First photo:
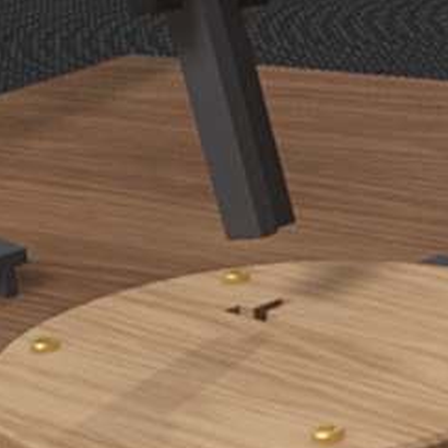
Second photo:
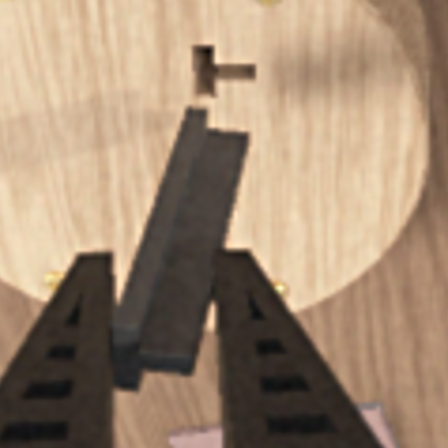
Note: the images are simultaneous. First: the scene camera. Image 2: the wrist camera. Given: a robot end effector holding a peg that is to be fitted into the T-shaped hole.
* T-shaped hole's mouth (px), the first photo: (265, 307)
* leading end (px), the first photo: (267, 231)
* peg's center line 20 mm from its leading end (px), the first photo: (235, 107)
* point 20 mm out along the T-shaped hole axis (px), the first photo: (254, 186)
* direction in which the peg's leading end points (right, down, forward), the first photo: [0.25, 0.95, 0.21]
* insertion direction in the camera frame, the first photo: [0.09, 0.93, 0.34]
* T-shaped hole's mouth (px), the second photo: (224, 72)
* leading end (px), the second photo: (217, 136)
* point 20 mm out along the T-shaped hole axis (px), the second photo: (211, 157)
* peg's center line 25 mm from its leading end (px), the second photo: (191, 226)
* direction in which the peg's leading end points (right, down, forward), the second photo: [0.15, -0.53, 0.83]
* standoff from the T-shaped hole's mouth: 13.0 mm
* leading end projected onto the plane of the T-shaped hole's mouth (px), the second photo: (226, 82)
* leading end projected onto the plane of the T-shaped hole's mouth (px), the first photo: (275, 309)
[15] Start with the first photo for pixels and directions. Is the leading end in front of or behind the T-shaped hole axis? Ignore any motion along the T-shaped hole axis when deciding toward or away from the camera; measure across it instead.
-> in front
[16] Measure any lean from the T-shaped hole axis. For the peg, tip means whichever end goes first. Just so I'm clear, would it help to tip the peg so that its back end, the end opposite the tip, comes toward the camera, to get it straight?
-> Yes
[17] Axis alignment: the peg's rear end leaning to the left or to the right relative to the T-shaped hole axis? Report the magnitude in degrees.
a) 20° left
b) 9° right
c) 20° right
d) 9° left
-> d
